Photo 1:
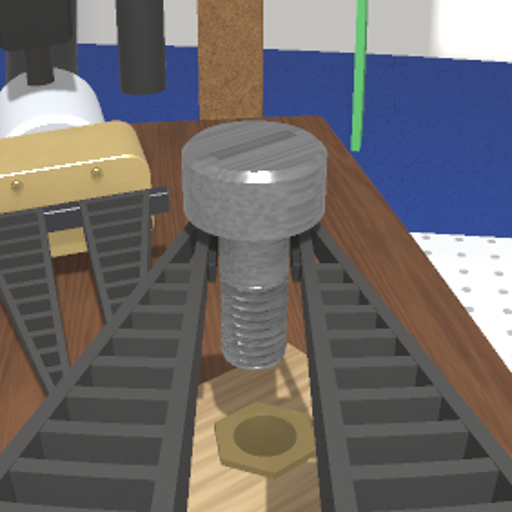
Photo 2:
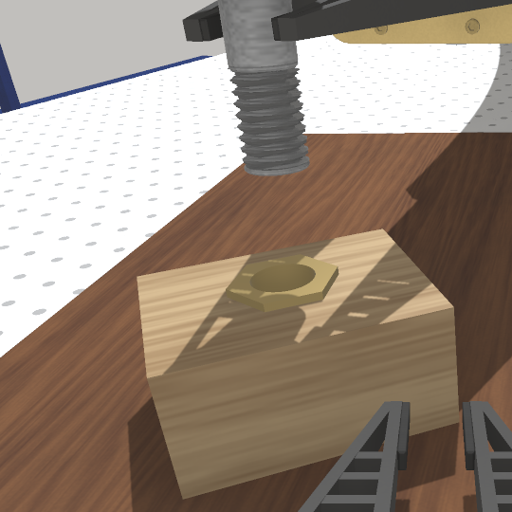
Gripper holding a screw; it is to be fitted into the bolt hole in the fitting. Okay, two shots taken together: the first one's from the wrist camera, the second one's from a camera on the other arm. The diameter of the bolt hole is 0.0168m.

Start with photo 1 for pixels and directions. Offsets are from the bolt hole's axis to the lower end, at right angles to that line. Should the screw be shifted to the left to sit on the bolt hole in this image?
No
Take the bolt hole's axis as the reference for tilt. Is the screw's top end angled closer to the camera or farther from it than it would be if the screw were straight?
It's angled closer to the camera.
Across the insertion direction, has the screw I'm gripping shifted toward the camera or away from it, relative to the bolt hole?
It has shifted toward the camera.
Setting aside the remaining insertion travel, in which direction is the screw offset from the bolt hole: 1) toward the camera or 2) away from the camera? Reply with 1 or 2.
1
